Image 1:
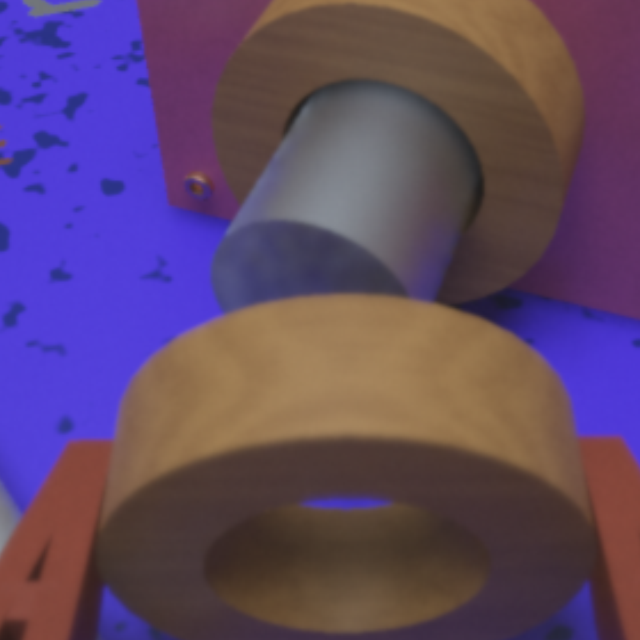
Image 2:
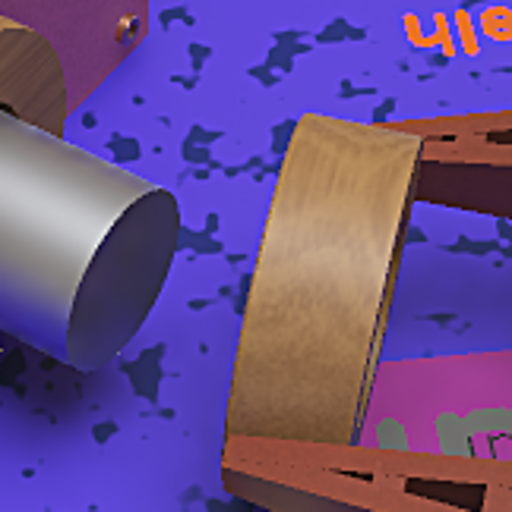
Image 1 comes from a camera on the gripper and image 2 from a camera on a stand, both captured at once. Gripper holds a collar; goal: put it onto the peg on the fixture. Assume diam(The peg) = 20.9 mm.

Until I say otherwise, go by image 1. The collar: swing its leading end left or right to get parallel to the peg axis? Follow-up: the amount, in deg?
19 deg right

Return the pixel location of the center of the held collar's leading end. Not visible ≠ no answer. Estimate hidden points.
(346, 441)

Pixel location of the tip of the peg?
(312, 306)

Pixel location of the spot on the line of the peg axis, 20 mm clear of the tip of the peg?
(227, 471)

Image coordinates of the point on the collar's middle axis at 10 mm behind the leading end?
(347, 545)

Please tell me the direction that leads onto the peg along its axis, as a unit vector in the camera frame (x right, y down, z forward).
[0.32, -0.70, 0.64]

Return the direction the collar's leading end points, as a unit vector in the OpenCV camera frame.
[-0.02, -0.78, 0.63]

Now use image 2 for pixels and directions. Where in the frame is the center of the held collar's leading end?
(265, 296)

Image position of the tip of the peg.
(124, 281)

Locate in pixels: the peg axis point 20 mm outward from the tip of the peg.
(288, 362)

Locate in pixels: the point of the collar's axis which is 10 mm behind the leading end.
(359, 316)

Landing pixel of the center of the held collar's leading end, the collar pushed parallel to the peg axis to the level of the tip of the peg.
(166, 247)

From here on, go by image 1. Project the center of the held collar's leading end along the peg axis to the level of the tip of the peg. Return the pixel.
(389, 341)

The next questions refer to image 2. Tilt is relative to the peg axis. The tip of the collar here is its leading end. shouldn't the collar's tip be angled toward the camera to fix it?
no

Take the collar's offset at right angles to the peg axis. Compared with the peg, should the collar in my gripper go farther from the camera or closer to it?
It should go closer to the camera.

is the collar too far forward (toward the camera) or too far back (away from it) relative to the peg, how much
too far back, 6.2 mm
